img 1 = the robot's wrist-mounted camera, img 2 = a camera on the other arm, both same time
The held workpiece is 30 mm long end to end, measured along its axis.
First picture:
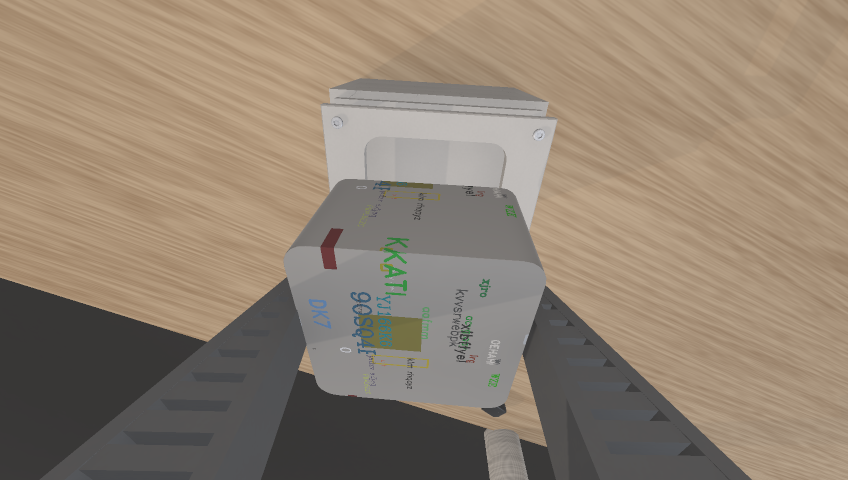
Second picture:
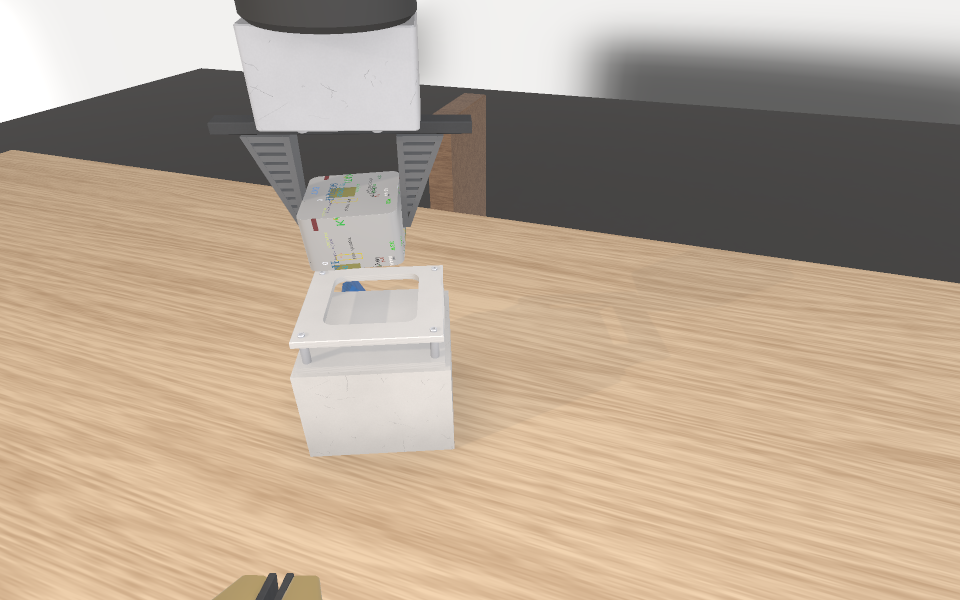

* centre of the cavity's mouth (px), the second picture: x=373, y=297
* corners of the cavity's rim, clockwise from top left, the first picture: x=363, y=135, x=509, y=144, x=487, y=264, x=368, y=257
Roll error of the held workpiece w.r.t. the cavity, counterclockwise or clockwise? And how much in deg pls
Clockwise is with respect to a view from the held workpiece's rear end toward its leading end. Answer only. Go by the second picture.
1° counterclockwise
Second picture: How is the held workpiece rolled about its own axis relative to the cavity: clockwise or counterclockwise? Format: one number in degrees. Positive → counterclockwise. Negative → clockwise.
1
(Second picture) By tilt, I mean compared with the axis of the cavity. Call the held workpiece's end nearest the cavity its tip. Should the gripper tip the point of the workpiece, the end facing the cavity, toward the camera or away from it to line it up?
Toward the camera
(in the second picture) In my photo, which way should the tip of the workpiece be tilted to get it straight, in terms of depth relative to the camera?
Toward the camera
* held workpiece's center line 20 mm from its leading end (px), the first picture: x=415, y=307
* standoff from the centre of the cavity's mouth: 36.4 mm
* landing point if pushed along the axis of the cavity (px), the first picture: x=424, y=208
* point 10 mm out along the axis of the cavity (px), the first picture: x=431, y=217
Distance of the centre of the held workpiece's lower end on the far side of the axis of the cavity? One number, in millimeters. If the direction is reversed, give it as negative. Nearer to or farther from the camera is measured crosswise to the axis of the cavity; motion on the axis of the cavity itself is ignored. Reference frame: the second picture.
-0.3
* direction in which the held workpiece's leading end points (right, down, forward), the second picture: [0.04, 0.79, 0.61]
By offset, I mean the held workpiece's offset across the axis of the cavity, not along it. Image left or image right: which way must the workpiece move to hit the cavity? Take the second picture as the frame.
Image right
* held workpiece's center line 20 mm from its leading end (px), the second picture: x=354, y=211
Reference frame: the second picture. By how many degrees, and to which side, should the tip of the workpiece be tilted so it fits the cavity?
3° to the left
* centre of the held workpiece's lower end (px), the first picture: x=421, y=258
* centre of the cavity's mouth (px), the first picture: x=431, y=206
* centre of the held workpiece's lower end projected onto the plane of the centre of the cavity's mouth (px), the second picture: x=368, y=298
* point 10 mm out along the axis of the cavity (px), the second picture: x=371, y=283
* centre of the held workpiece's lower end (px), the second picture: x=361, y=243
